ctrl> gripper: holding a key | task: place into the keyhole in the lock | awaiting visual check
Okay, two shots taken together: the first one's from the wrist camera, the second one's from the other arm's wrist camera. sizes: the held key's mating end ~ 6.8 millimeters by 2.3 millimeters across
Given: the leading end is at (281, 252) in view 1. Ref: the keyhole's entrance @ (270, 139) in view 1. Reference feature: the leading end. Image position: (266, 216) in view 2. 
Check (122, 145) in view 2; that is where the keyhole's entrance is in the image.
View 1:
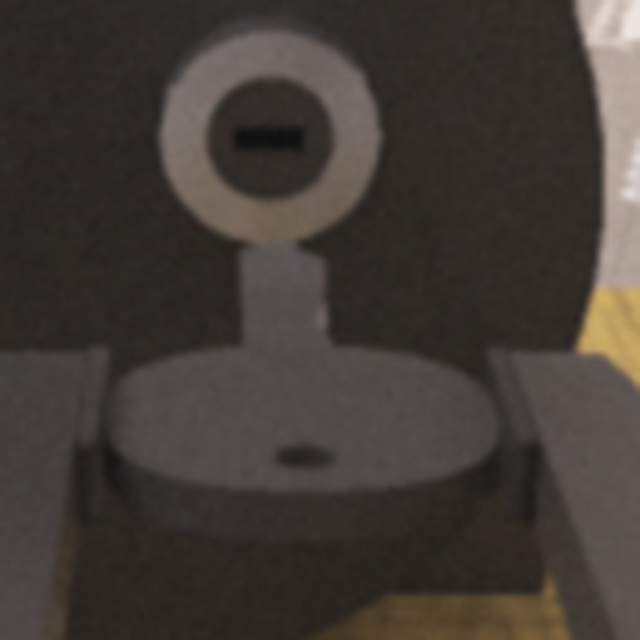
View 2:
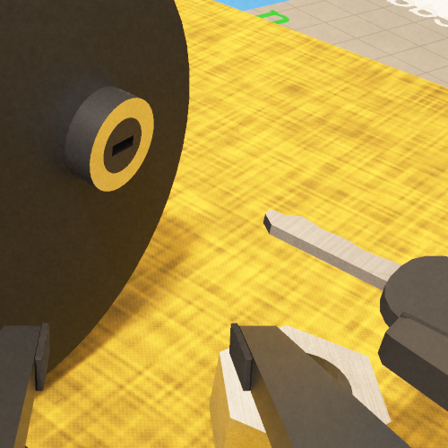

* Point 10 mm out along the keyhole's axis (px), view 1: (272, 165)
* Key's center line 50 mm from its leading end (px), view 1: (305, 495)
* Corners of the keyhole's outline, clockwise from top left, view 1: (234, 126), (306, 126), (305, 151), (234, 151)
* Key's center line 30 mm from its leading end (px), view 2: (405, 283)
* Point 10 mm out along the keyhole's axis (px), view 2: (158, 163)
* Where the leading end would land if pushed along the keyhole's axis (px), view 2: (122, 145)
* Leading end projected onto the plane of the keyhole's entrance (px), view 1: (270, 139)

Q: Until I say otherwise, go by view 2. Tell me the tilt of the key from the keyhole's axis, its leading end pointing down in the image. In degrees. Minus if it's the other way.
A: 0

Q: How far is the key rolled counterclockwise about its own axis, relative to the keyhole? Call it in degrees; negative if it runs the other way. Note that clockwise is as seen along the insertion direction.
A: 0
